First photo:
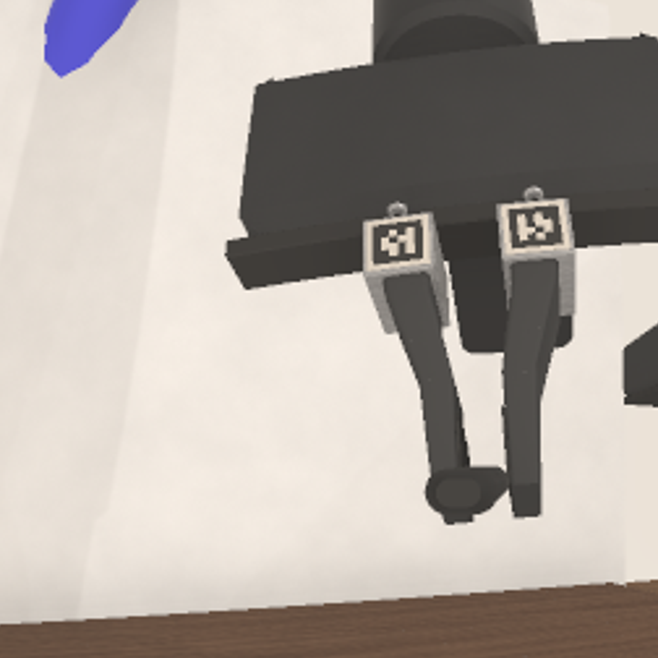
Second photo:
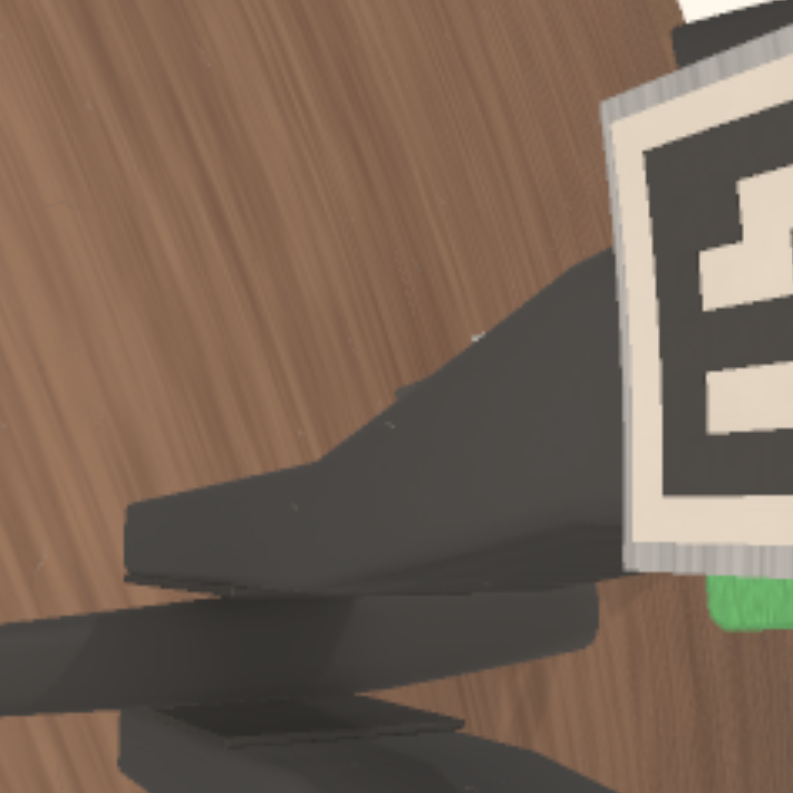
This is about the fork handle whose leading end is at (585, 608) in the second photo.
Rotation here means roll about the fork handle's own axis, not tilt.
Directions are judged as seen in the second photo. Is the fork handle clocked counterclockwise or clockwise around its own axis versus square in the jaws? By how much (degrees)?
counterclockwise, 5°
